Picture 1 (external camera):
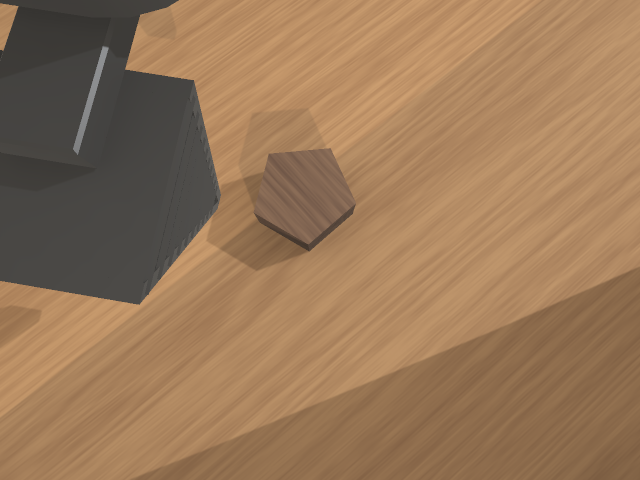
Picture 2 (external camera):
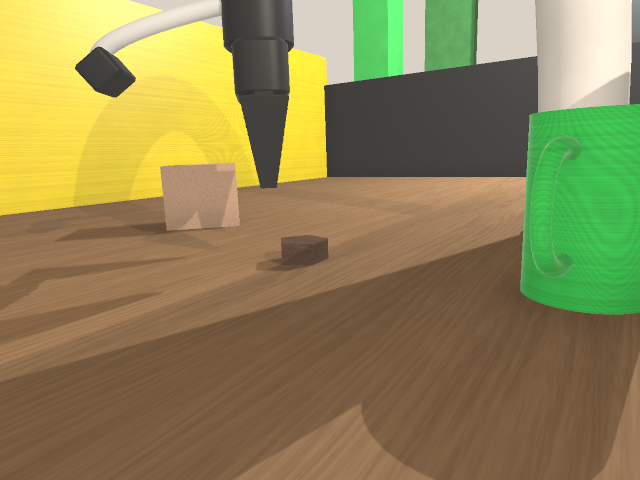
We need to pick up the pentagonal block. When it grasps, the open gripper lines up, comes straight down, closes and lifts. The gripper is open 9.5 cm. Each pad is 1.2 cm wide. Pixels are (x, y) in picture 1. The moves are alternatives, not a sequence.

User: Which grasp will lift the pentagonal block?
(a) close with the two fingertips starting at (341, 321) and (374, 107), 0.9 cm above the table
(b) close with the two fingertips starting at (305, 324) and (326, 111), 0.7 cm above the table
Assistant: (b)

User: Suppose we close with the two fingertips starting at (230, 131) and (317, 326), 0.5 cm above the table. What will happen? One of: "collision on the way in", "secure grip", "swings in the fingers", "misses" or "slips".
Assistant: slips

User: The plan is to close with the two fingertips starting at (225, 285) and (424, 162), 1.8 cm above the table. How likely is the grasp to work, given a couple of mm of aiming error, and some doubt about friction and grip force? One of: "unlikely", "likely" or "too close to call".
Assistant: too close to call

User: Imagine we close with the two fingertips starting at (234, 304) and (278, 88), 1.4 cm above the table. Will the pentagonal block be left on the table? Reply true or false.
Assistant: false

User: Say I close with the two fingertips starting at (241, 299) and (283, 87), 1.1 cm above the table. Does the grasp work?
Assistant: Yes.

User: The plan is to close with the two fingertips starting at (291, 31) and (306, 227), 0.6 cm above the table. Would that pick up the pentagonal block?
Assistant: No

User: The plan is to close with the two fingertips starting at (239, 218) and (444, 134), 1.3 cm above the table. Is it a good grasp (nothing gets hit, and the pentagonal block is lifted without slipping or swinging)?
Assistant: Yes.

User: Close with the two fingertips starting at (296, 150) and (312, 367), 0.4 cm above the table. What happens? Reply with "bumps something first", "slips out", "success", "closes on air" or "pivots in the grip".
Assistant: success

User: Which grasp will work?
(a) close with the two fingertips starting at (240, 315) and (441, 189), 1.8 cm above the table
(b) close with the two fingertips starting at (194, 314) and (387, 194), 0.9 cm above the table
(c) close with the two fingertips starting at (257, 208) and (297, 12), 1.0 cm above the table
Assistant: (b)
